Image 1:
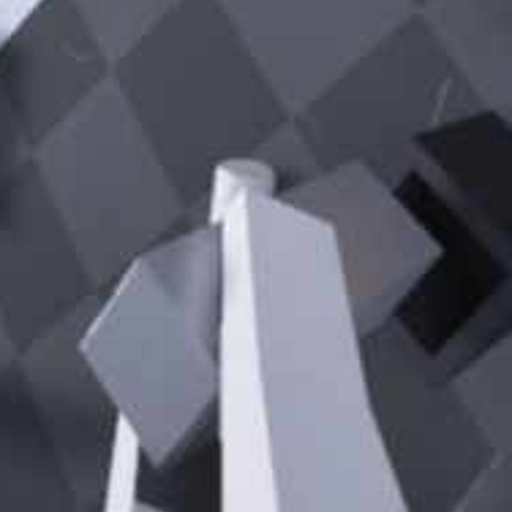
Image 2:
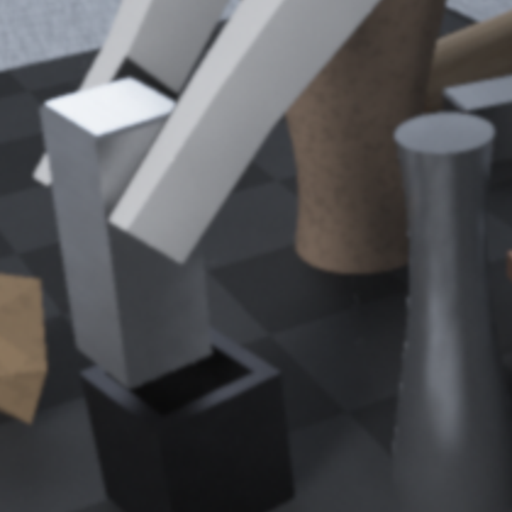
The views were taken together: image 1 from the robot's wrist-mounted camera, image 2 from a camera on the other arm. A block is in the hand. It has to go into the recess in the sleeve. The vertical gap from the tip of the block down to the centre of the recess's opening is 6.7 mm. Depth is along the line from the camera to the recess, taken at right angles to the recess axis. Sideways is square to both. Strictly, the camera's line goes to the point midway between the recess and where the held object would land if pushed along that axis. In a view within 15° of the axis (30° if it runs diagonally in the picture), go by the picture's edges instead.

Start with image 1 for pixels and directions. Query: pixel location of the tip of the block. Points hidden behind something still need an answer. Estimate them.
(372, 239)
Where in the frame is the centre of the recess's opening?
(422, 262)
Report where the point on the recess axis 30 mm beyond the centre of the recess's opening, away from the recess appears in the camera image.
(308, 324)
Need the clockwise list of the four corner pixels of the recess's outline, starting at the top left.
(413, 166), (511, 274), (431, 360), (343, 251)
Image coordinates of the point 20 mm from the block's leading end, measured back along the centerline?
(292, 284)
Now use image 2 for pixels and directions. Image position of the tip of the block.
(144, 354)
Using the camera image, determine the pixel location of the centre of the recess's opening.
(179, 372)
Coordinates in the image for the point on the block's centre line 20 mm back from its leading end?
(132, 257)
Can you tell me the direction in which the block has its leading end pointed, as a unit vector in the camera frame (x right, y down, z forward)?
[0.00, 0.82, 0.57]
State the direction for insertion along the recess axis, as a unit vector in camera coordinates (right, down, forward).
[0.05, 0.83, 0.55]
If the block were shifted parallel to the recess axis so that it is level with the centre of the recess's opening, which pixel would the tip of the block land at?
(150, 385)
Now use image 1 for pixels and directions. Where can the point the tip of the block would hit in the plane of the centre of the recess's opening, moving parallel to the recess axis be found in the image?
(395, 229)
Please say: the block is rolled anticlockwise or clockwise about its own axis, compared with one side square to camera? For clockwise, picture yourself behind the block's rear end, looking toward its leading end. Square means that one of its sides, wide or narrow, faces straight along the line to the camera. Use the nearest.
Anticlockwise
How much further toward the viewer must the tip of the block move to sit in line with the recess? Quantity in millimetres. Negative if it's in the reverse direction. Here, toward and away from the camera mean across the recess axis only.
1.7
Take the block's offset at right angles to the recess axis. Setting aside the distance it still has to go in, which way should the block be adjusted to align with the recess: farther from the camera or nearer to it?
Nearer
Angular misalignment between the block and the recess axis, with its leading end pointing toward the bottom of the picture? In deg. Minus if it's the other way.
-2
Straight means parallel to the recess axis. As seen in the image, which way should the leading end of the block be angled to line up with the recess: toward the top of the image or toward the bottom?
bottom
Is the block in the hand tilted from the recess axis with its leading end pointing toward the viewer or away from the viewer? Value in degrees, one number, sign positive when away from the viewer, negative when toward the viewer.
-2
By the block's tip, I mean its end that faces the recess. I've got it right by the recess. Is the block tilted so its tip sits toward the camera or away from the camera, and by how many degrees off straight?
Tip toward the camera, 2°
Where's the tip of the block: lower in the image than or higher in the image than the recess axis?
Higher
